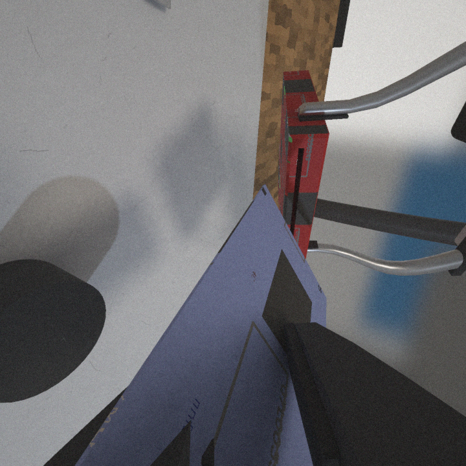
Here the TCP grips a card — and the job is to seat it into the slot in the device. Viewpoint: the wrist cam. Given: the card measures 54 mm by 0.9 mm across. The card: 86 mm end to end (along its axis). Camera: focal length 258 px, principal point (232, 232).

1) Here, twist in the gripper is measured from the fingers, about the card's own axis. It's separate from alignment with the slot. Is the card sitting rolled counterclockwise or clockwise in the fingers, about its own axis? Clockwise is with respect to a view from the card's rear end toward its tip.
Counterclockwise

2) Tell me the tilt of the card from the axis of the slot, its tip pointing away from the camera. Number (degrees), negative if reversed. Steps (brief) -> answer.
If it were straight, the card would be seen about 49° from end-on
It's seen about 31° from end-on
Its rear end leans 49 - 31 = 18° toward the camera, so its tip points away from the camera
So: +18

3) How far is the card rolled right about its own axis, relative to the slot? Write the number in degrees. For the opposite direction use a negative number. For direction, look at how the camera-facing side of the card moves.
-31

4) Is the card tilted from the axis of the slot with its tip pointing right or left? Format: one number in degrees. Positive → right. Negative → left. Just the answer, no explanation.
+8

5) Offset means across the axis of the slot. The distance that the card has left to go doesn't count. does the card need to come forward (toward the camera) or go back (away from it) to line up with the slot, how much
forward, 1.7 mm

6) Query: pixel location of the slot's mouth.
(294, 207)

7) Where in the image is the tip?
(297, 245)

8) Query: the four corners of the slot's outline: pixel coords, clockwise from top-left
(298, 149), (304, 149), (292, 247), (288, 247)

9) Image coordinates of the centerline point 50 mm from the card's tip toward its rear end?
(273, 358)

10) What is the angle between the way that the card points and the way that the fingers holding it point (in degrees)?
25°

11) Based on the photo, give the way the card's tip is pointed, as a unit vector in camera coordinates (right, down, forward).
[0.31, -0.47, 0.83]

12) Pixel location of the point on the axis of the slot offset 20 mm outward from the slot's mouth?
(297, 241)

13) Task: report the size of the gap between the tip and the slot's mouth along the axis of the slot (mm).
20.6 mm

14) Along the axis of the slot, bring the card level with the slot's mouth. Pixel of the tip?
(294, 210)

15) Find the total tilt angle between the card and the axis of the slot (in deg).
20°
